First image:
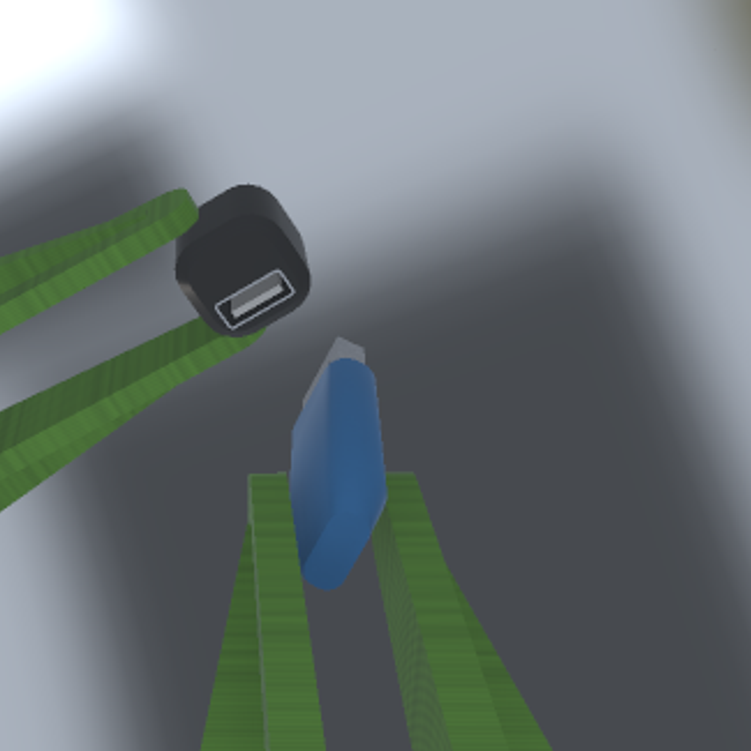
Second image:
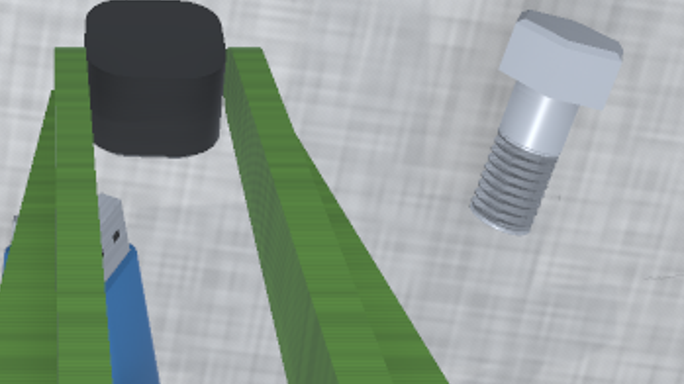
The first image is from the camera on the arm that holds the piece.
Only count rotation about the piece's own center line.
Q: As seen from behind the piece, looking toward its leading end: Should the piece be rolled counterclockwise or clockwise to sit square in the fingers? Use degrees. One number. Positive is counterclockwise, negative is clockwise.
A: 25
